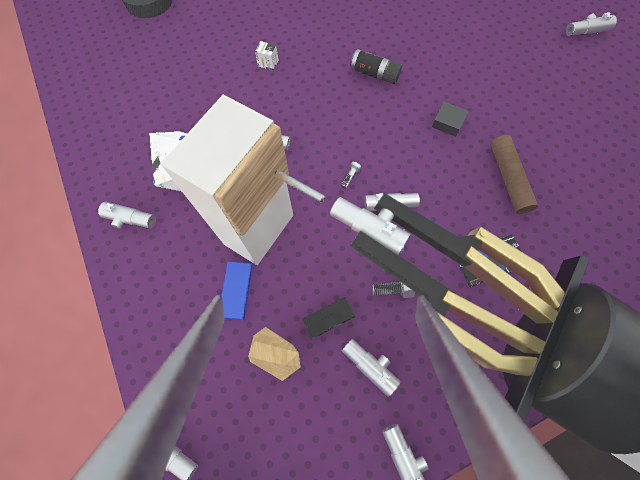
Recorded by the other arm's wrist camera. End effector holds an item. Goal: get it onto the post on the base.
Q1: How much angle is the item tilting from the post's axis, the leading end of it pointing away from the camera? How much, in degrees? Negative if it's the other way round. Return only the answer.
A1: 0

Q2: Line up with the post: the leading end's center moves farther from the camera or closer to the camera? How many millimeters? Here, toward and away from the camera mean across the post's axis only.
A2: Hard to tell from this view: probably between 1 mm farther and 13 mm farther. A closer look or another angle would help.

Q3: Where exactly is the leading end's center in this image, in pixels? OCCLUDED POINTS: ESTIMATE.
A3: [335, 206]

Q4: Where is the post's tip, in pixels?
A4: [323, 199]

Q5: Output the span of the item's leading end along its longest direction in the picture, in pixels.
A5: 21 px

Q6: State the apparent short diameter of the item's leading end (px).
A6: 5 px

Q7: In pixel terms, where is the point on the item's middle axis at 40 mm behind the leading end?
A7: [393, 238]

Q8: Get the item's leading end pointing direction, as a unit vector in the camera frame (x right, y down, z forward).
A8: [-0.84, -0.50, 0.21]

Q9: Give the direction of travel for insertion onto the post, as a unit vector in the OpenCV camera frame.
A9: [-0.84, -0.50, 0.20]

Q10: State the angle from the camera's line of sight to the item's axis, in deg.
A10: 78°

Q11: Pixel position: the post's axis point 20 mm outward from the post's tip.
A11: [351, 214]

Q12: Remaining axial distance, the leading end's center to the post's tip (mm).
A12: 10 mm

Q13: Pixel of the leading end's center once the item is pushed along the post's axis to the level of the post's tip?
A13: [321, 198]
